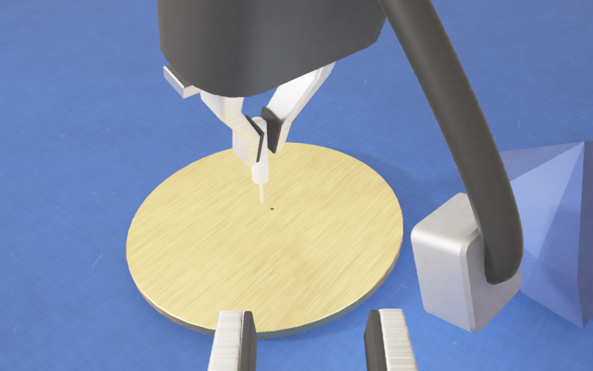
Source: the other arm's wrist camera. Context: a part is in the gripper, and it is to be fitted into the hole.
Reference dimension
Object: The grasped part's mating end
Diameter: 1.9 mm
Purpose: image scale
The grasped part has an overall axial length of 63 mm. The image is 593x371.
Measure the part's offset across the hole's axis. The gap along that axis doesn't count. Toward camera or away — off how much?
2 mm toward the camera.
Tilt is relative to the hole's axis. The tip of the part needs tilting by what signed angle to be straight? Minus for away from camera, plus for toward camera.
+6°
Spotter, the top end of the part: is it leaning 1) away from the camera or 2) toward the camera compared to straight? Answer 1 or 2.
2
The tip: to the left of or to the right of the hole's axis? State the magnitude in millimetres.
left, 6 mm
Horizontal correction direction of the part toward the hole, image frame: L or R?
R
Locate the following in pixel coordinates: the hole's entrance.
(272, 208)
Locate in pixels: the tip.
(262, 203)
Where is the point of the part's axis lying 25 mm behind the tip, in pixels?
(260, 173)
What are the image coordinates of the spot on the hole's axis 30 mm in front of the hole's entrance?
(267, 170)
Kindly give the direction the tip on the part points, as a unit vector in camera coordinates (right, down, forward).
[-0.01, 0.73, 0.68]
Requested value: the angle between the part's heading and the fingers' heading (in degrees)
15 degrees
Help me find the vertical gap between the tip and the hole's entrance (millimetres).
7 mm
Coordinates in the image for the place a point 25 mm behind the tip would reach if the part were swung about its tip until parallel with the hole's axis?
(257, 171)
